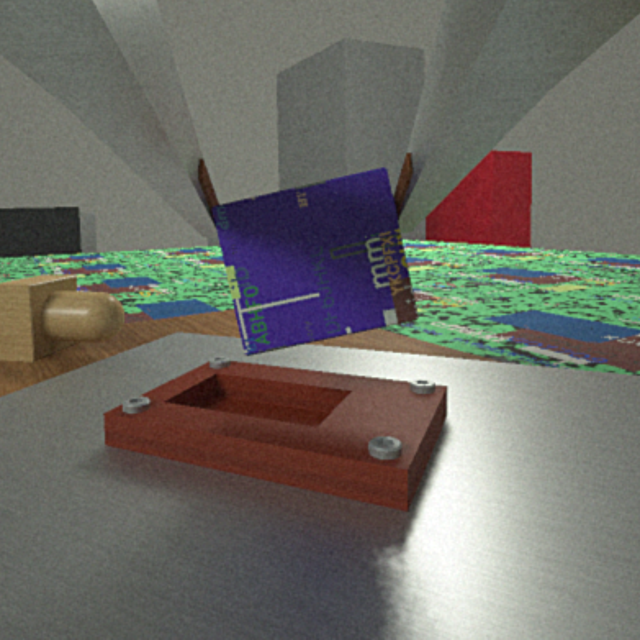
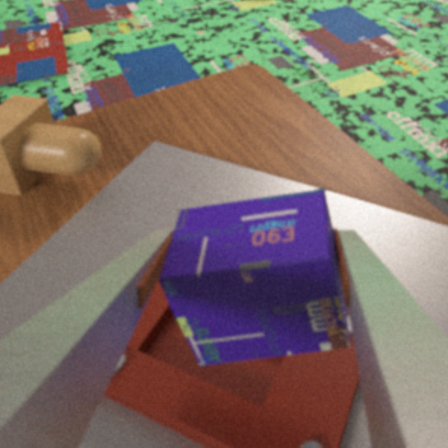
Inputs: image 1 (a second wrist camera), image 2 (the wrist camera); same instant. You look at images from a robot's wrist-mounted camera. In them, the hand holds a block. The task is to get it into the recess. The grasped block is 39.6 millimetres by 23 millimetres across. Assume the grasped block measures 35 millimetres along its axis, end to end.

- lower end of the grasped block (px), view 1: (329, 328)
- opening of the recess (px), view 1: (259, 396)
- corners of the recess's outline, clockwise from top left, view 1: (162, 402), (216, 373), (352, 390), (317, 427)
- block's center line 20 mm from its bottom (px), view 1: (311, 248)
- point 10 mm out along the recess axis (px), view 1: (258, 358)
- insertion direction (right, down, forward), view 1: [0.02, 1.00, 0.07]
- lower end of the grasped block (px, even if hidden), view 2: (276, 317)
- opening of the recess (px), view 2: (219, 338)
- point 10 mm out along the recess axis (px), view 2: (216, 318)
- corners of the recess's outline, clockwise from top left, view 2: (184, 282), (297, 326), (262, 407), (136, 350)
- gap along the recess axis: 0.019 m
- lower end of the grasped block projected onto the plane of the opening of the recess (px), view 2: (277, 354)
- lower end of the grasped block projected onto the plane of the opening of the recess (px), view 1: (330, 403)
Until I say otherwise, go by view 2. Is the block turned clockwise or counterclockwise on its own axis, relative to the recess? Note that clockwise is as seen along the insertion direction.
counterclockwise
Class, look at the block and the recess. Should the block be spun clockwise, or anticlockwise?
clockwise
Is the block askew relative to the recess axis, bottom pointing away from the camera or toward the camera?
toward
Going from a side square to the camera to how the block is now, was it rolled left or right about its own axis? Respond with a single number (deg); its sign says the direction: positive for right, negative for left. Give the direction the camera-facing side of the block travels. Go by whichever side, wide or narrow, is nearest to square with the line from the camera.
-19
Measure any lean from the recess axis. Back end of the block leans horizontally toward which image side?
Left
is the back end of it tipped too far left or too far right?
left
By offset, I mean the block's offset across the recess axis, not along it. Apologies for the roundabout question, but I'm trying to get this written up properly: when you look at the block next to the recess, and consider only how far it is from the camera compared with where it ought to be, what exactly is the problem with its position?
It's too close to the camera
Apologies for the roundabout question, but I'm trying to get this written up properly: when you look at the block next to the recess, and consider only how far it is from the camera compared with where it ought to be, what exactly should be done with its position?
Move it farther from the camera
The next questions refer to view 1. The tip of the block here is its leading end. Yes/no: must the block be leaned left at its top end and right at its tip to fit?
no
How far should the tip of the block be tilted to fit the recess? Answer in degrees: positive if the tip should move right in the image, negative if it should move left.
-11°
